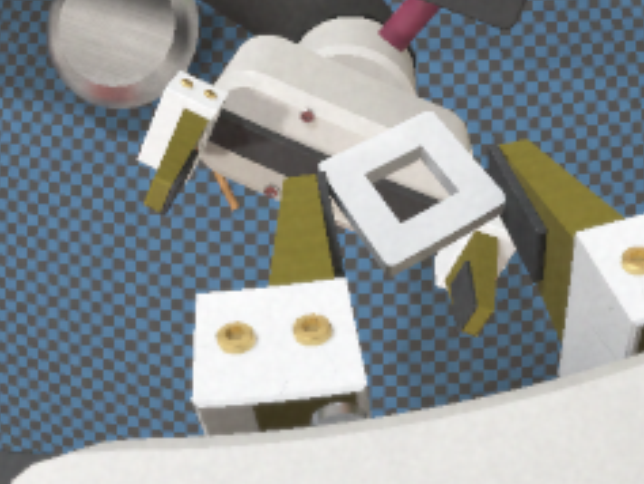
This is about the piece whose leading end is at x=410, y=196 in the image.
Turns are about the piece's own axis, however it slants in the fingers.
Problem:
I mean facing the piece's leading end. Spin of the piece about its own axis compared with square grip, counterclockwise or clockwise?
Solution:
clockwise
